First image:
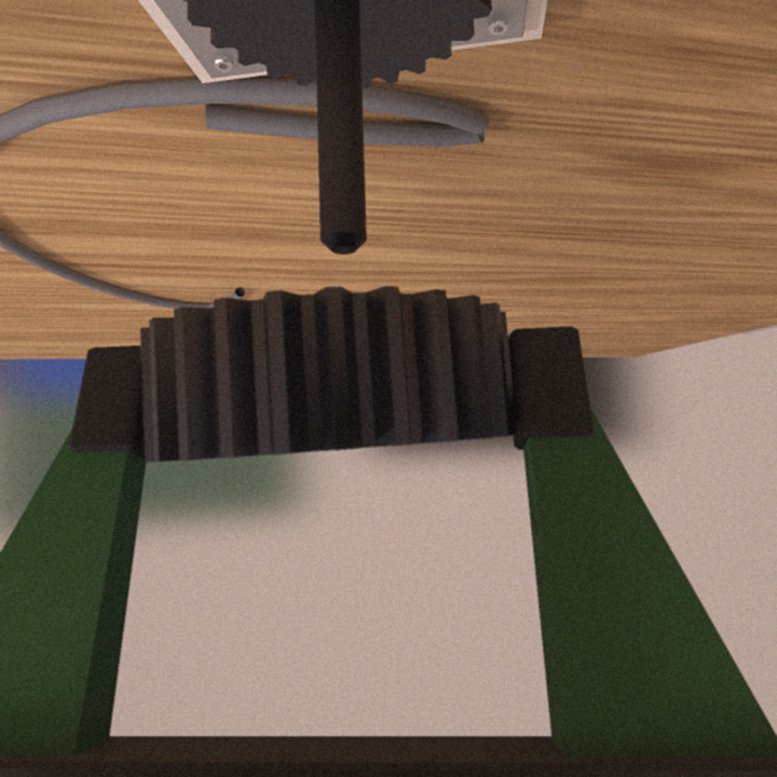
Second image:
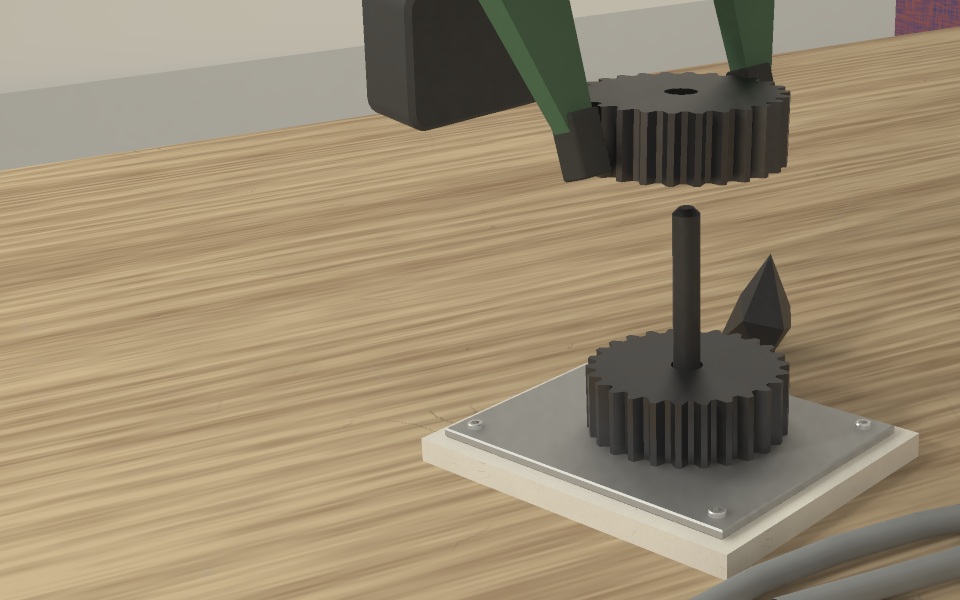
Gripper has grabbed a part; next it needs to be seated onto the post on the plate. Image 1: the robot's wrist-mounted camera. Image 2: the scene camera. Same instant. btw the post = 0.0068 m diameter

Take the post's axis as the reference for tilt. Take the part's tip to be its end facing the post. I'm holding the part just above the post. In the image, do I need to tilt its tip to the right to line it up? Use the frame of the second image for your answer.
Yes
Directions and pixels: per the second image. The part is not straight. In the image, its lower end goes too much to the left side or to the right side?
left
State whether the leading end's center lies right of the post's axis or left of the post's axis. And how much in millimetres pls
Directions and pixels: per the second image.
left, 1.5 mm
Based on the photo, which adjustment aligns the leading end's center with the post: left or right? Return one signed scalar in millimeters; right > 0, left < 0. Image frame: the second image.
1.5
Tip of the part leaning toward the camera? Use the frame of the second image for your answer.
Yes
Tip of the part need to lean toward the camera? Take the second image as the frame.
No
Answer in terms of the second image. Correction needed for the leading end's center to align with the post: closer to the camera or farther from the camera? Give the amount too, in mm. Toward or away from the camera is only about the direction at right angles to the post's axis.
farther, 1.9 mm
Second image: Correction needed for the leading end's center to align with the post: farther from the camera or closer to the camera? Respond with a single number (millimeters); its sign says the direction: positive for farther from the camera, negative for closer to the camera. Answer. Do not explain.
1.9
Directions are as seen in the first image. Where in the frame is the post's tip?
[343, 250]
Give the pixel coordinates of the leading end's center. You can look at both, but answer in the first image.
[329, 333]
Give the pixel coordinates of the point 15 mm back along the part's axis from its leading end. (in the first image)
[335, 438]
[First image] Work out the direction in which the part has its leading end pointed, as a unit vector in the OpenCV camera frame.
[-0.07, -0.99, 0.08]
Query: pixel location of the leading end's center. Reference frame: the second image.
[679, 160]
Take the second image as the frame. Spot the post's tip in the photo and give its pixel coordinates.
[686, 207]
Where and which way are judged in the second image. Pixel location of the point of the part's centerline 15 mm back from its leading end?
[680, 97]
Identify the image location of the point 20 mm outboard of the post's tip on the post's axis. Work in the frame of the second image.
[685, 124]
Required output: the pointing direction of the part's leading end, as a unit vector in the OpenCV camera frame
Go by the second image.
[0.02, 0.95, 0.32]
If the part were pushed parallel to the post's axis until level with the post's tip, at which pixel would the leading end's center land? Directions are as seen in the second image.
[679, 209]
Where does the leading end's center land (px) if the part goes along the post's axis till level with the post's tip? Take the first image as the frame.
[327, 251]
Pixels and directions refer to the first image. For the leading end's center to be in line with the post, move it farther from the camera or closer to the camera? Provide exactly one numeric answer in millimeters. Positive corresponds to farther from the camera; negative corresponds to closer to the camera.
-0.5
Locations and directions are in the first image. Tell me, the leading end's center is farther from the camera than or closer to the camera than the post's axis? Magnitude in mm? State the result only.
farther, 0.5 mm
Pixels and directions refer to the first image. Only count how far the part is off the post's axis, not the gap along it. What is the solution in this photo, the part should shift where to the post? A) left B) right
B
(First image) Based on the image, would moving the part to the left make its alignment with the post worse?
Yes
